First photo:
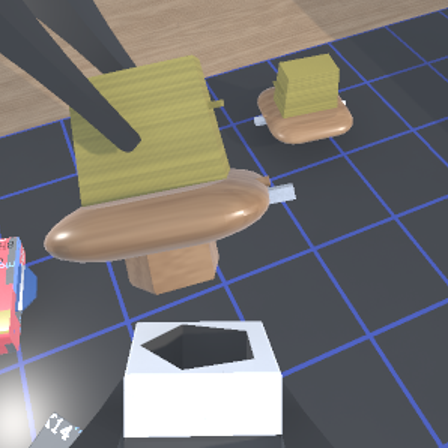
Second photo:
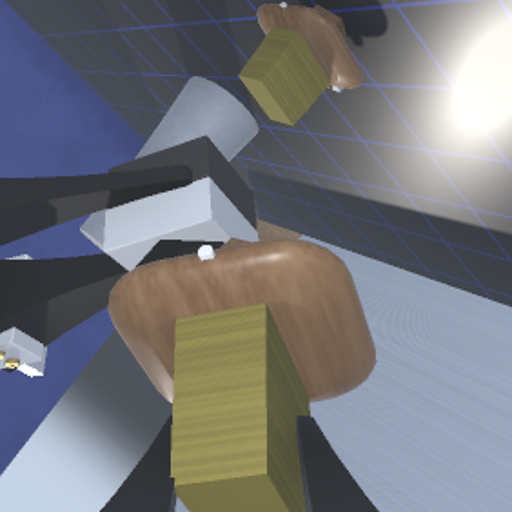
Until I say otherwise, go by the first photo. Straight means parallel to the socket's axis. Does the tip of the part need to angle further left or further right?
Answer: Further left

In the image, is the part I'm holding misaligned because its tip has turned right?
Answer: Yes

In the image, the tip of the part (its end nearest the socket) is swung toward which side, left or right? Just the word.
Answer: right

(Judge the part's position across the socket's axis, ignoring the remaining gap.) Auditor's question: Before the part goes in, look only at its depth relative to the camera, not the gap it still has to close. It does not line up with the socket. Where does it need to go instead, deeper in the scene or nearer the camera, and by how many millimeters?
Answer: Nearer the camera, 19.2 mm

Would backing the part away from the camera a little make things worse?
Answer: Yes

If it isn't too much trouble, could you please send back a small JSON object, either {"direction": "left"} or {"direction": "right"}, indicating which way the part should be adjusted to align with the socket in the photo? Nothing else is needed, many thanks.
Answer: {"direction": "right"}
